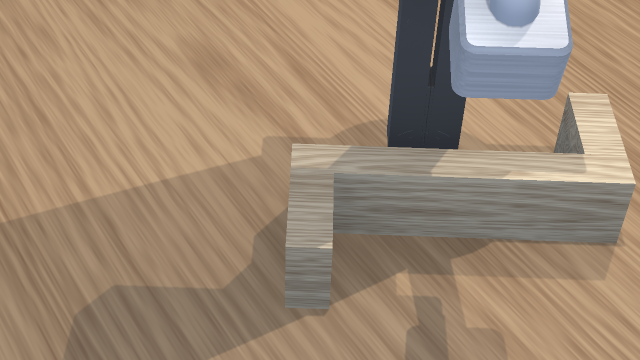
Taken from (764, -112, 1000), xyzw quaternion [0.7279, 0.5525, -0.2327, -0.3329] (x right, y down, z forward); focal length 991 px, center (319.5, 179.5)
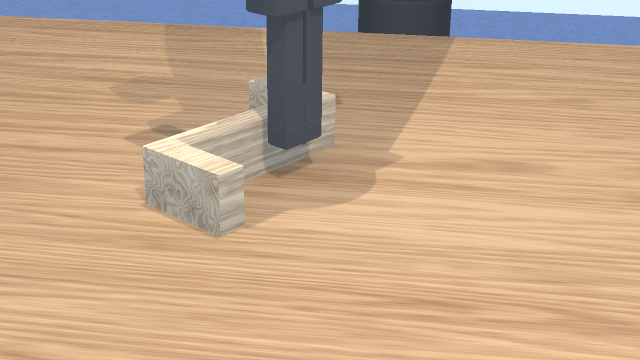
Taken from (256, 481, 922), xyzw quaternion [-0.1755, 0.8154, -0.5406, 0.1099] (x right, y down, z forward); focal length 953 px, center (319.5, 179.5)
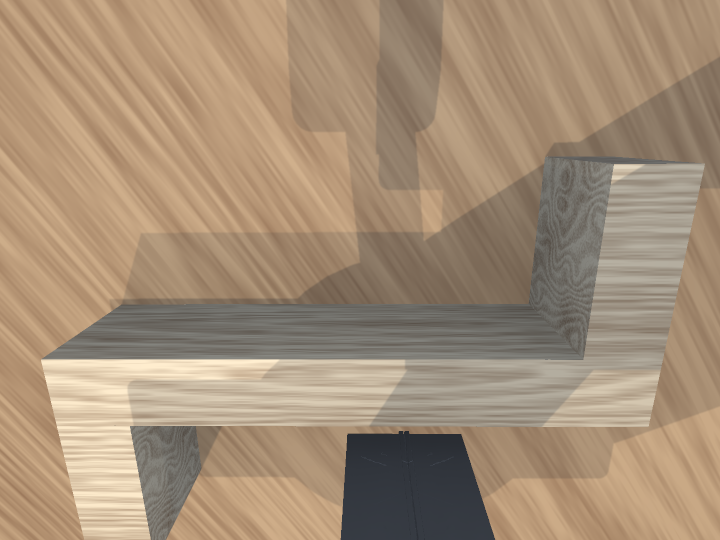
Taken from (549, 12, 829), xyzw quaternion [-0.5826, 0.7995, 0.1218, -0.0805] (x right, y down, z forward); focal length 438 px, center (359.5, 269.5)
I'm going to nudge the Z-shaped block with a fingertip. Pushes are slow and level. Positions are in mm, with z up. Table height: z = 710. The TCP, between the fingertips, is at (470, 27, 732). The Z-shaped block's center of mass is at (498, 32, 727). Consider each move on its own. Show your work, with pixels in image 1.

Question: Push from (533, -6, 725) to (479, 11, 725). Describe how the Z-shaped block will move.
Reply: Center of mass: (456, 193)
Path: (397, 276) to (392, 176)
Looking along the push, its line passes 25 mm left of the center of mass.
Pushing on the left turns it clockwise.
Answer: It slides, and turns clockwise by about 15° (seen from above).

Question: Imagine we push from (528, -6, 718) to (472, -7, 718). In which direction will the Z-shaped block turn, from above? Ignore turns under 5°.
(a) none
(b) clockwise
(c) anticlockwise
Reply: Center of mass: (456, 193)
Path: (391, 279) to (345, 185)
Looking along the push, its line passes 39 mm left of the center of mass.
Pushing on the left turns it clockwise.
Answer: b

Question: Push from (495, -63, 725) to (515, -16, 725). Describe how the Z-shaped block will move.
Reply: Center of mass: (456, 193)
Path: (226, 234) to (358, 246)
Looking along the push, its line passes 34 mm right of the center of mass.
Pushing on the right turns it counterclockwise.
Answer: It slides, and turns counterclockwise by about 10° (seen from above).

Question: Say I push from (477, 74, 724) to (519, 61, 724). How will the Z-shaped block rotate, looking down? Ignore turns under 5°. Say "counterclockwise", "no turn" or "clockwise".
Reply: Center of mass: (456, 193)
Path: (528, 149) to (543, 221)
Looking along the push, its line passes 34 mm left of the center of mass.
Pushing on the left turns it clockwise.
Answer: clockwise
